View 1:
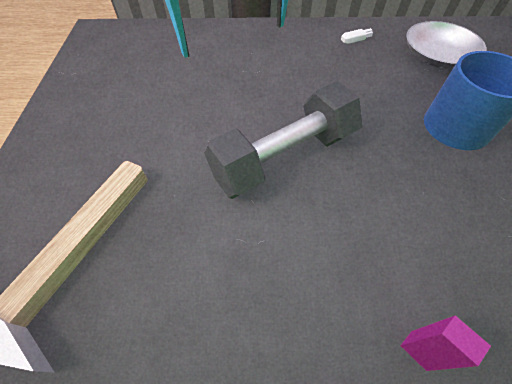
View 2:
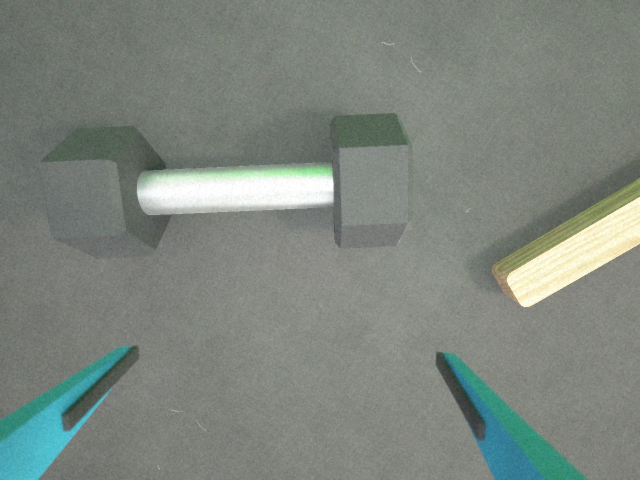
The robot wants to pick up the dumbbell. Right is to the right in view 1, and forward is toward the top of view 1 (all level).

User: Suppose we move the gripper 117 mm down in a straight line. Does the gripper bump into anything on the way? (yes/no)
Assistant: no
